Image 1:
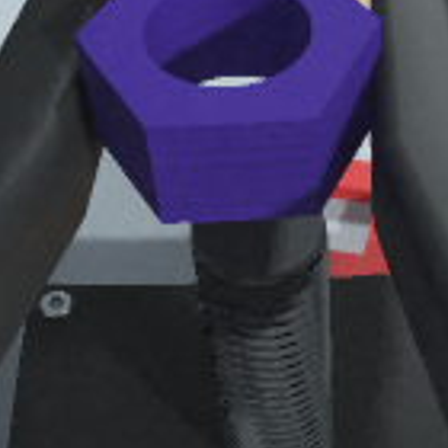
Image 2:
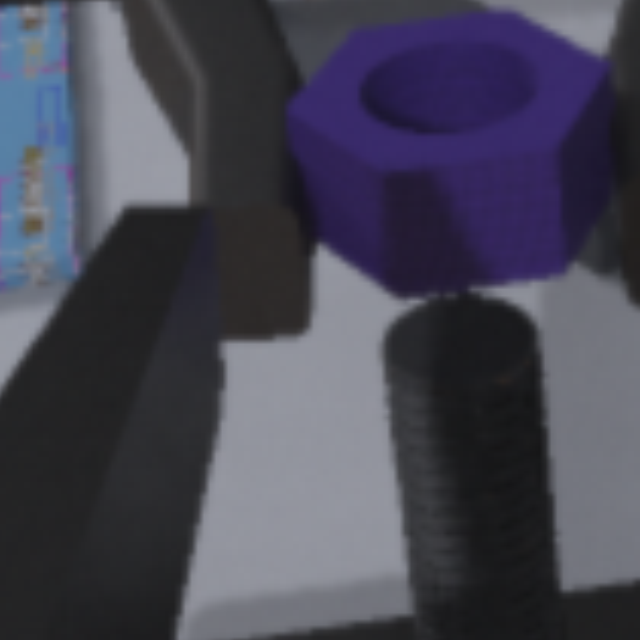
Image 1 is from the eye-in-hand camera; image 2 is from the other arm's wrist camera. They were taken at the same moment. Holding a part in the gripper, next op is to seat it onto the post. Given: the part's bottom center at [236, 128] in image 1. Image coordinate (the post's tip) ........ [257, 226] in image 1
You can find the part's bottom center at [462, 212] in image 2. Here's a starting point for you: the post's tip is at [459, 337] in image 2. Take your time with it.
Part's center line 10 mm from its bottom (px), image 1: [229, 57]
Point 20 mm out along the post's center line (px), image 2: [442, 164]
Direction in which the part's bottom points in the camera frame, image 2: [0.07, 0.83, 0.56]
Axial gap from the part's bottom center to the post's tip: 15 mm
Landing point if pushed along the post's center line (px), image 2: [475, 342]
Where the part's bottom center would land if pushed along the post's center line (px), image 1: [245, 219]

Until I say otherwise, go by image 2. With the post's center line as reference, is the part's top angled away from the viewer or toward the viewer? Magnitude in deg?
0 degrees

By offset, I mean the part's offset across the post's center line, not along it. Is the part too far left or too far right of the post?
right

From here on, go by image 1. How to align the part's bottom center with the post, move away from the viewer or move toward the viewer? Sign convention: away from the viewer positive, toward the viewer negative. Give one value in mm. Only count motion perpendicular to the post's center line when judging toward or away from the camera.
-1
